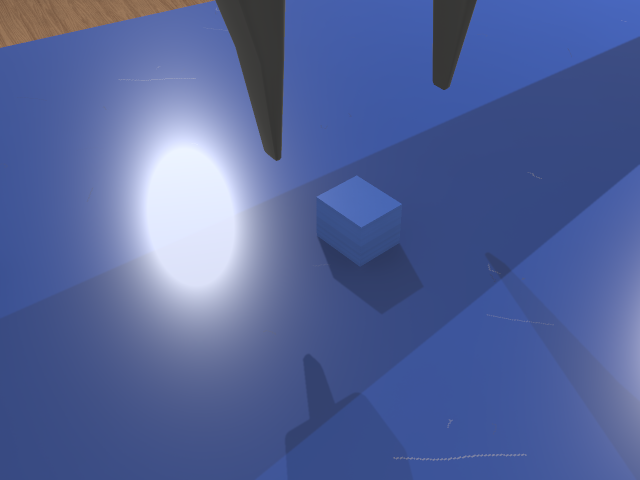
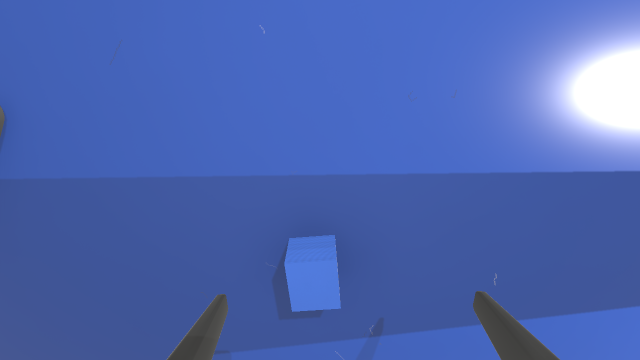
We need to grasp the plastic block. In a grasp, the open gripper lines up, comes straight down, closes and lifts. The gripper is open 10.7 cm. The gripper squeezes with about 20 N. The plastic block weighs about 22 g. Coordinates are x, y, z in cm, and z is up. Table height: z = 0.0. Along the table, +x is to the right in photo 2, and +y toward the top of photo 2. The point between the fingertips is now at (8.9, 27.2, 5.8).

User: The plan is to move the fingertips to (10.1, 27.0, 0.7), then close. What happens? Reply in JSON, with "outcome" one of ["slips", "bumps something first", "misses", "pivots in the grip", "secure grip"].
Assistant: {"outcome": "slips"}

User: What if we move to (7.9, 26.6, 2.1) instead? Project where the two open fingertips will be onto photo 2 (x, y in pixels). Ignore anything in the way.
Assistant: (230, 262) and (422, 259)

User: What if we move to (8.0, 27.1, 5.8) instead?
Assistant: (206, 304) and (452, 301)
